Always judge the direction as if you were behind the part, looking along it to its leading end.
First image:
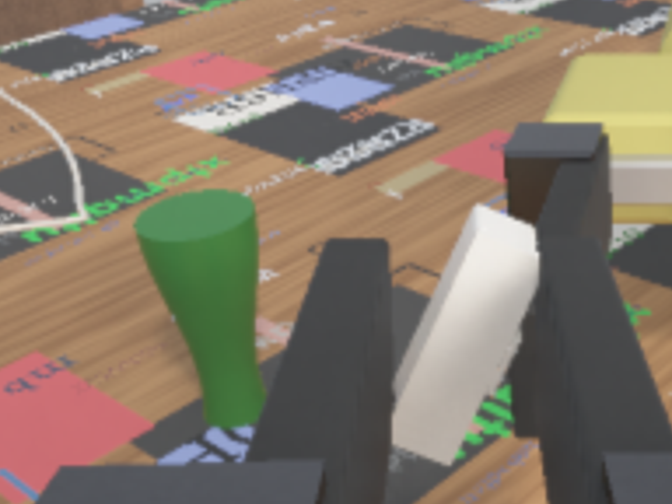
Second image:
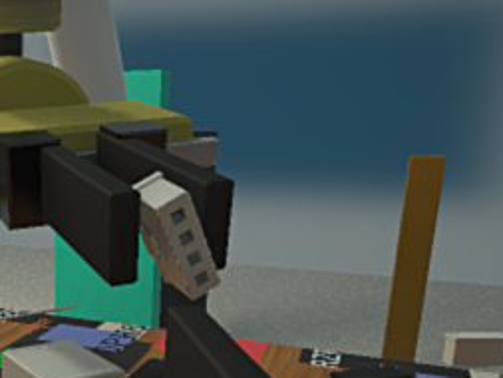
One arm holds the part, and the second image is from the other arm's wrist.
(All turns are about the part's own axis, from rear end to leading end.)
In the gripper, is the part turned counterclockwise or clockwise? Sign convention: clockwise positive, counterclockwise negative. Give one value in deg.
24
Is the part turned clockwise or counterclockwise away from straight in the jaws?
clockwise
